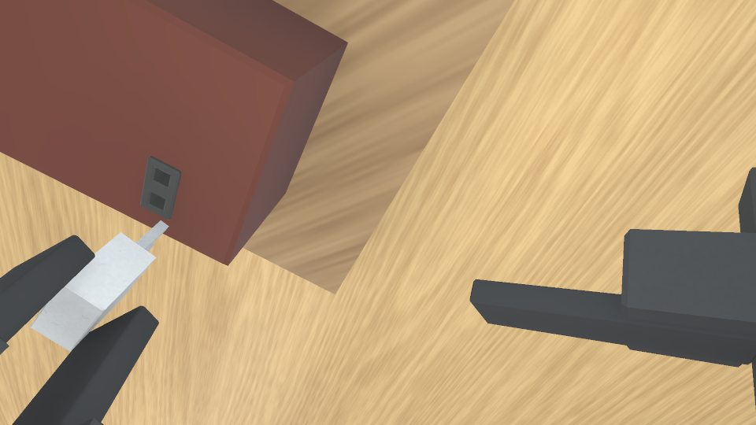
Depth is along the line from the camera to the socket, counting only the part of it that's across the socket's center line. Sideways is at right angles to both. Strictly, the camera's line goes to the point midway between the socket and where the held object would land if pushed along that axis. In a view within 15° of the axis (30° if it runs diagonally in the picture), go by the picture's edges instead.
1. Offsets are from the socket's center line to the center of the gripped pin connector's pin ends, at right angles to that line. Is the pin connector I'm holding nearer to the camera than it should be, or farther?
It's farther than it should be.
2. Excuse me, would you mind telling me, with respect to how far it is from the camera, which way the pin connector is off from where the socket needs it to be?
Too far from the camera
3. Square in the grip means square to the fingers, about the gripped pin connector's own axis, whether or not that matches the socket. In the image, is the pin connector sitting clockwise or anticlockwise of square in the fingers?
anticlockwise
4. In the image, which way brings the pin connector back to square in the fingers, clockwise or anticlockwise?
clockwise
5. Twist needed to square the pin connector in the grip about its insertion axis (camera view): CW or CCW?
CW
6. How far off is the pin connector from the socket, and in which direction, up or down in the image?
7.8 mm down
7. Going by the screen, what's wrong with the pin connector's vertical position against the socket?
It's low
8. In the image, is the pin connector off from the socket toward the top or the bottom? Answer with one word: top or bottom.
bottom
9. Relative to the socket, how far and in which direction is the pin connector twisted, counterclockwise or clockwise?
It's twisted 17° clockwise.
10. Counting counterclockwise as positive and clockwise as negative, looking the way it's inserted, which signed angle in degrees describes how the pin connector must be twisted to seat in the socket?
17°
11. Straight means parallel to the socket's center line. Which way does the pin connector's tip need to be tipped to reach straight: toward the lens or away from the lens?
Toward the lens, by 6°.
